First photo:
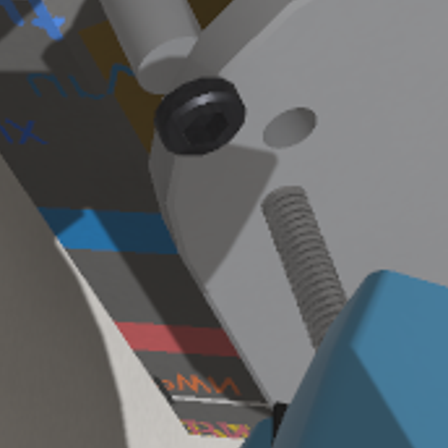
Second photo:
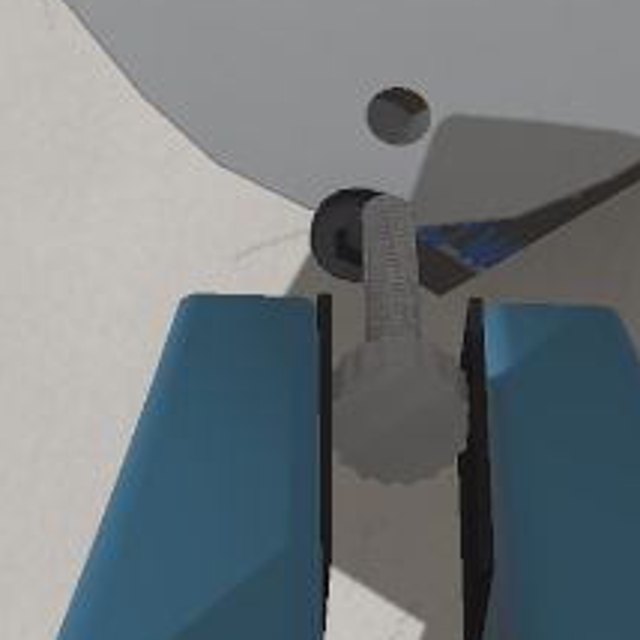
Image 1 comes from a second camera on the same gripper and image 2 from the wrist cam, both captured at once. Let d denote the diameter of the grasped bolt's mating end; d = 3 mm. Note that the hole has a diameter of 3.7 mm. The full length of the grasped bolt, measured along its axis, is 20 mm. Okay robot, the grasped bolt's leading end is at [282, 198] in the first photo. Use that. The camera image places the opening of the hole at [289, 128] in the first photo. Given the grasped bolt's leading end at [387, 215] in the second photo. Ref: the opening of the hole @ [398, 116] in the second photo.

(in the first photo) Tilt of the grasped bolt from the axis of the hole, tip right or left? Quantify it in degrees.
Right, 5°

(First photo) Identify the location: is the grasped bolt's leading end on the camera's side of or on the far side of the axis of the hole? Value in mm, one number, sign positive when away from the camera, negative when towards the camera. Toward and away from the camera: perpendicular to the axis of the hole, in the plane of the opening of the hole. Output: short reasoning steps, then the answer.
The first photo: tip at [282, 198], hole at [289, 128]
The second photo: tip at [387, 215], hole at [398, 116]
Let g be the gap along the axis, d the offset away from the first photo's camera, and s the offset to the right in the first photo
s ≈ -2.4 mm
In the first photo it looks 3.6 mm out along the axis: 0.81 g + 0.59 d + 0.01 s = 3.6
In the second photo it looks 5.5 mm out along the axis: 0.46 g - 0.62 d - 0.63 s = 5.5
Solving: g = 5.9 mm, d = -2.0 mm
Final answer: -2.0

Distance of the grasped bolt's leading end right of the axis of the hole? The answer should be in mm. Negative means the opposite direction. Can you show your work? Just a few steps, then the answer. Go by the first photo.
Tip at [282, 198], hole at [289, 128]
Gap along the axis ≈ 5.9 mm
Pushed straight in, it lands at [247, 129]
Its miss has a component of 38.0 px left
Scale that way ≈ 15.81 px/mm
Offset = 38.0 / 15.81 = 2.4 mm
Final answer: -2.4

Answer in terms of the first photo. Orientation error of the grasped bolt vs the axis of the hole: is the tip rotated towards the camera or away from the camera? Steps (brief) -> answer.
If it were straight, the grasped bolt would be seen about 55° from end-on
It's seen about 59° from end-on
Its rear end leans 59 - 55 = 4° away from the camera, so its tip points towards the camera
Final answer: Towards
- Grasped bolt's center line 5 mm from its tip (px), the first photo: [308, 265]
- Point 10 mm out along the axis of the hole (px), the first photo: [351, 246]
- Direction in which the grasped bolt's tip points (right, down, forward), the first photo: [-0.30, -0.79, 0.54]
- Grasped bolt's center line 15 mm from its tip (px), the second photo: [395, 370]
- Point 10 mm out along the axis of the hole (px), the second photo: [385, 201]
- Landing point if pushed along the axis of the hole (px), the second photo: [395, 165]

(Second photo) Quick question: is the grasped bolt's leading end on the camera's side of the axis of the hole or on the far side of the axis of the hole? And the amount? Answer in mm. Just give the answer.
Far side, 3.1 mm

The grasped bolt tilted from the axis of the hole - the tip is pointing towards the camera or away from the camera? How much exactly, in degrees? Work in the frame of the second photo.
Towards, 1°
